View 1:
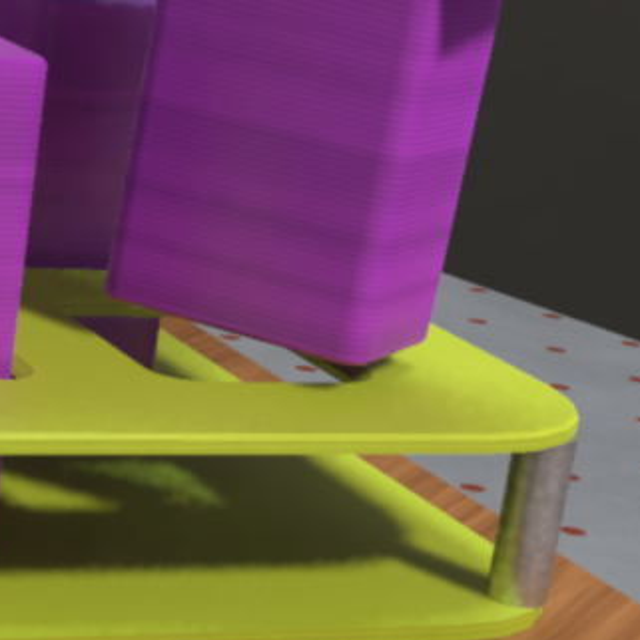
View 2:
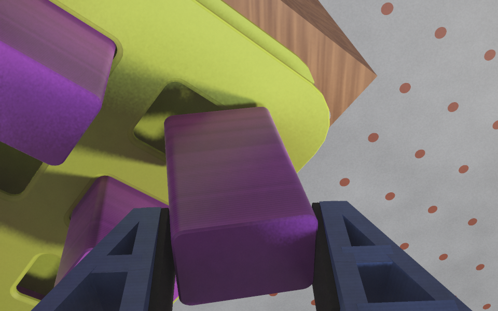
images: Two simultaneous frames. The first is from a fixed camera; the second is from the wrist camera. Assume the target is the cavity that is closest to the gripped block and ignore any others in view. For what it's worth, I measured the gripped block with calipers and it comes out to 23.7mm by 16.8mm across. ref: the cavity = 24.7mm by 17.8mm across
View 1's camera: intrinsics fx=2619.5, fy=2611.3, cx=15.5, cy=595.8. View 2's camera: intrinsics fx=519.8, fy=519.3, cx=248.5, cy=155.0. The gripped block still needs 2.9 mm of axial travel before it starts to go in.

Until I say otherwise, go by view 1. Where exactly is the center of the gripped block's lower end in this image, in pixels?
(264, 318)
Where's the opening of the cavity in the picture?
(207, 337)
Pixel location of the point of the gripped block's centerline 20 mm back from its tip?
(313, 79)
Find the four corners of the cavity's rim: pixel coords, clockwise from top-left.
(56, 298), (238, 302), (368, 379), (171, 377)
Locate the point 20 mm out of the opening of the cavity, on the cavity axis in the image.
(240, 101)
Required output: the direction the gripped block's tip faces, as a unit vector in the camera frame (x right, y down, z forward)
[-0.16, 0.93, 0.33]
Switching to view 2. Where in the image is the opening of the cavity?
(195, 135)
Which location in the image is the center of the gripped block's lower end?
(218, 142)
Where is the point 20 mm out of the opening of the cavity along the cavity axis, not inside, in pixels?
(199, 186)
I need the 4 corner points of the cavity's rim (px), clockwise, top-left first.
(171, 78), (260, 133), (215, 184), (128, 137)
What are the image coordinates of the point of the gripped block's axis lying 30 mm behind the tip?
(238, 225)
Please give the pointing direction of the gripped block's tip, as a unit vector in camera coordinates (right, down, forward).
[-0.17, -0.52, 0.84]
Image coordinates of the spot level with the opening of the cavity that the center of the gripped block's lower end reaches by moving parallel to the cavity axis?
(218, 136)
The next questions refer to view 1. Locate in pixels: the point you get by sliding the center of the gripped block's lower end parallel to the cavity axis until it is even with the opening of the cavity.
(259, 352)
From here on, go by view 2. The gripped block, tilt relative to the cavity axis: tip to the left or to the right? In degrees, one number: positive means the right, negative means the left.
-3
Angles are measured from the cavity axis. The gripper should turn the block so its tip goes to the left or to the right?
So the tip goes to the right.
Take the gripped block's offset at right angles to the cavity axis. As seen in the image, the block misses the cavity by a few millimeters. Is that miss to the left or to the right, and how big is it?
To the right, 5.2 mm
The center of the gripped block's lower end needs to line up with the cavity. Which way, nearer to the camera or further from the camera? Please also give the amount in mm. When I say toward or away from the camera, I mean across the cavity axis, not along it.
nearer, 0.9 mm
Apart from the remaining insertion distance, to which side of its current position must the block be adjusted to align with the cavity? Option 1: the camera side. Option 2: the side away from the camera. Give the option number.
1
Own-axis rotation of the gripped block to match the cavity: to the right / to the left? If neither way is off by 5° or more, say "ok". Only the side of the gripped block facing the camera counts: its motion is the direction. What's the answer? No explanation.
right
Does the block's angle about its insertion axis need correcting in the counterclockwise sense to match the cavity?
No.
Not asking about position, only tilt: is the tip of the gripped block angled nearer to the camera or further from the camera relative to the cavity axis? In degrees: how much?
further, 1°
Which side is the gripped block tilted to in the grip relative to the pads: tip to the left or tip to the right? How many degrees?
left, 8°
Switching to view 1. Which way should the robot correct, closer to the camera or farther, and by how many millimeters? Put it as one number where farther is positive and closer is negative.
+2.7 mm
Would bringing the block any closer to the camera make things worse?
Yes
